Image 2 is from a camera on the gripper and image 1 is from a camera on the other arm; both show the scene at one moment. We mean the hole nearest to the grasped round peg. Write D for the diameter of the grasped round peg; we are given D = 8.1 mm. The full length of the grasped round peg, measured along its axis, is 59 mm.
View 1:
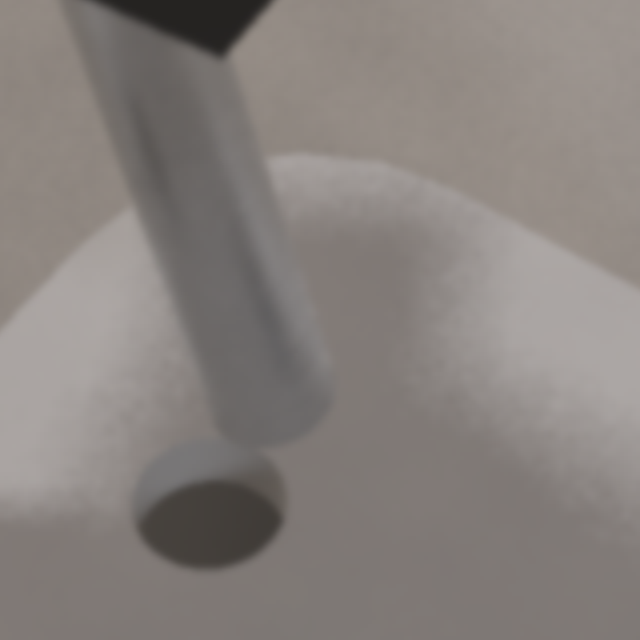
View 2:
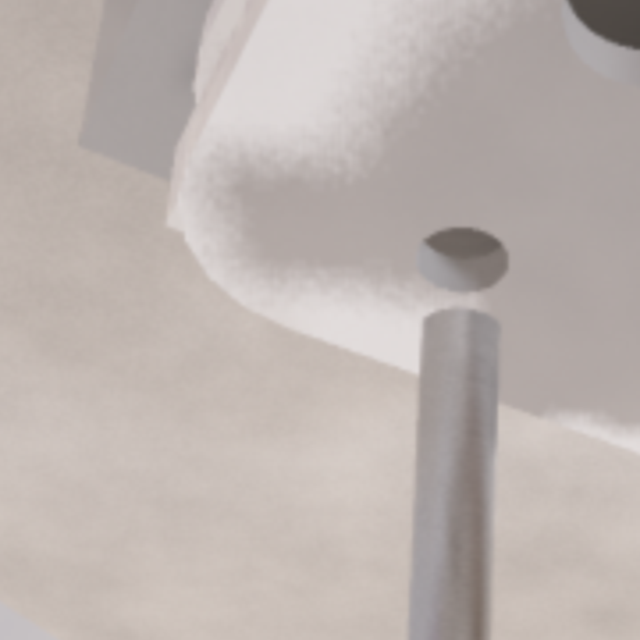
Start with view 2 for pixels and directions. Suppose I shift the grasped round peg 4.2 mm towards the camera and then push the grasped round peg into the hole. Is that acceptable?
Not yet. That move goes the wrong way. Swing the grasped round peg's back end 11.4 degrees towards the camera, pivoting on its tip. Move the grasped round peg 4.2 mm away from the camera. Then guide it straight in.
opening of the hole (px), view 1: (209, 502)
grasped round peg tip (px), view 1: (272, 394)
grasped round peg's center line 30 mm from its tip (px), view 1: (159, 67)
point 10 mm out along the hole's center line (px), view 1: (205, 410)
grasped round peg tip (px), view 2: (460, 328)
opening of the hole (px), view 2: (462, 260)
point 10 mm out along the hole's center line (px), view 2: (460, 335)
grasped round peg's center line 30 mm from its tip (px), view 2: (450, 611)
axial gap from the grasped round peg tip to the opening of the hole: 12.5 mm
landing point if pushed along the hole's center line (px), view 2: (463, 232)
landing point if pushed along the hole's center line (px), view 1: (275, 510)
